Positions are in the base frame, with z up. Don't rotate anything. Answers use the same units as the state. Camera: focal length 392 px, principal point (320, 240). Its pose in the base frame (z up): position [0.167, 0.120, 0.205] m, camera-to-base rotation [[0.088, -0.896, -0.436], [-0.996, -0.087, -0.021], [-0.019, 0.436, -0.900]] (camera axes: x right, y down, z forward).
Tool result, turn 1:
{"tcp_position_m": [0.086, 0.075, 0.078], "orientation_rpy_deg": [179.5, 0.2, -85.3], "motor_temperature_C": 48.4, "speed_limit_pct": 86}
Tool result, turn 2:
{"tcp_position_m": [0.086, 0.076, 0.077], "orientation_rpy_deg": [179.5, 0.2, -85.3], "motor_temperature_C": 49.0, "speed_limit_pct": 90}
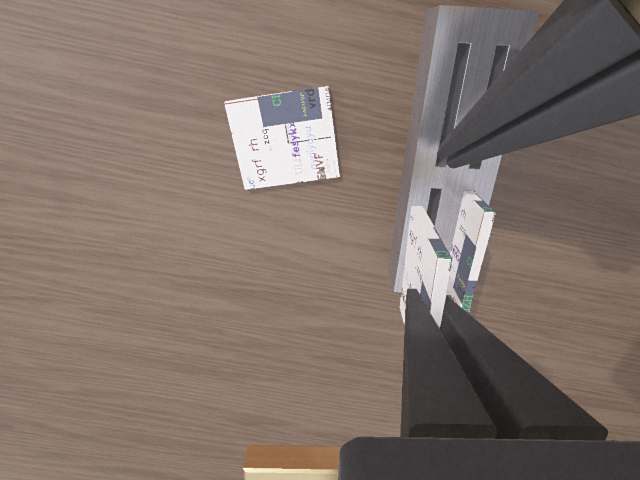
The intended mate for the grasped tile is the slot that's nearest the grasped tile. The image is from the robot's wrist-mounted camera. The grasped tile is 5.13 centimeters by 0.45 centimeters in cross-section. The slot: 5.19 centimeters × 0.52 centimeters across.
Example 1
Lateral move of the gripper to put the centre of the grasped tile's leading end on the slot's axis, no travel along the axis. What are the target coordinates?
[0.085, 0.062, 0.077]

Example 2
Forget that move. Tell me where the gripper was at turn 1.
[0.086, 0.075, 0.078]

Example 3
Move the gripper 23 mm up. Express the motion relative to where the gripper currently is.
[0.000, 0.000, 0.023]

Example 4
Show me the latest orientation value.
[179.5, 0.2, -85.3]
